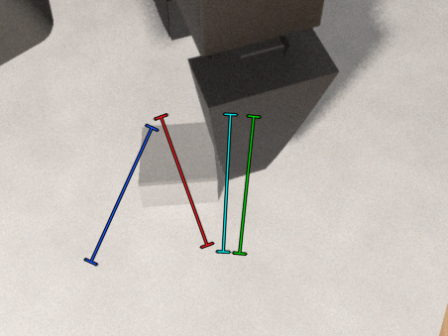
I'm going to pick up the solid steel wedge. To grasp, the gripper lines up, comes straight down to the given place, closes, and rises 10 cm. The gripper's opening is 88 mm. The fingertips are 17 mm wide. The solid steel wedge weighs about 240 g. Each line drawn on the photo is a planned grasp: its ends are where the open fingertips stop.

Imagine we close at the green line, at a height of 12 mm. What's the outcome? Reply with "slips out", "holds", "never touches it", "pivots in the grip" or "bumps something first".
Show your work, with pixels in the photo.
Open fingertips: (239, 253) and (253, 116)
Way in: clear.
Between the pads: nothing. They close 7 mm to the side of it.
Answer: never touches it
